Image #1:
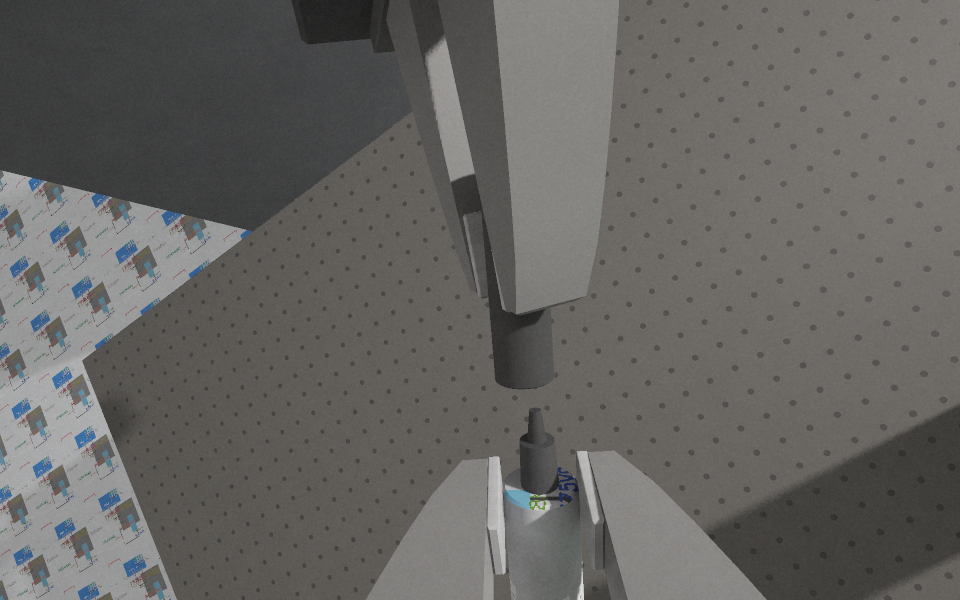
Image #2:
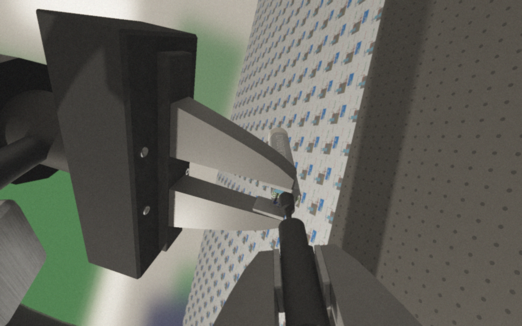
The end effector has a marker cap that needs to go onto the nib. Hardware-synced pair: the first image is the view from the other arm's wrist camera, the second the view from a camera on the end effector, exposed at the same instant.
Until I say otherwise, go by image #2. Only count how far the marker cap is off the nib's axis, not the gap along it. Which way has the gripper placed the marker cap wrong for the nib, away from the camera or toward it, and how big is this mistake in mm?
Toward the camera, 2 mm.
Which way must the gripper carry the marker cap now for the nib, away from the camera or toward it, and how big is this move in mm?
Away from the camera, 2 mm.
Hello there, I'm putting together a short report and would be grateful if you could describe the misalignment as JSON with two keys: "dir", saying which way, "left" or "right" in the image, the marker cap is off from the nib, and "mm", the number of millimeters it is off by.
{"dir": "right", "mm": 1}
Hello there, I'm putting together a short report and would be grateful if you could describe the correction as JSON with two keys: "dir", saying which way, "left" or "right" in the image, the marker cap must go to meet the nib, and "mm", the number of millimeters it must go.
{"dir": "left", "mm": 1}
